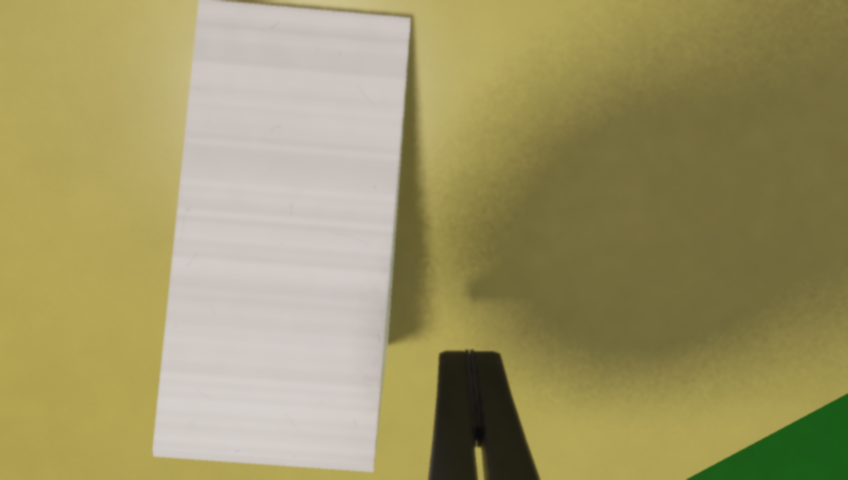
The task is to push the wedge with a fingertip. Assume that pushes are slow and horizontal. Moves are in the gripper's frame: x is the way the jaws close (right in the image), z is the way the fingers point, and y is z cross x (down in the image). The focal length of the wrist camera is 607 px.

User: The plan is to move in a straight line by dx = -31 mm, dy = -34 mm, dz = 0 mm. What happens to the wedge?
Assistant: It slides, and turns counterclockwise by about 25° (seen from above).

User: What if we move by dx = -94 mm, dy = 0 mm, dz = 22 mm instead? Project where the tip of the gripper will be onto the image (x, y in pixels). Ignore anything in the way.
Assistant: (128, 310)

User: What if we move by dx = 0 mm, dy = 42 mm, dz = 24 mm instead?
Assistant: (460, 426)

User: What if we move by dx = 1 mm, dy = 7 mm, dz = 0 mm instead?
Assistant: (471, 381)

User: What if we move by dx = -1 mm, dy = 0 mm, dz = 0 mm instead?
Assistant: (464, 358)
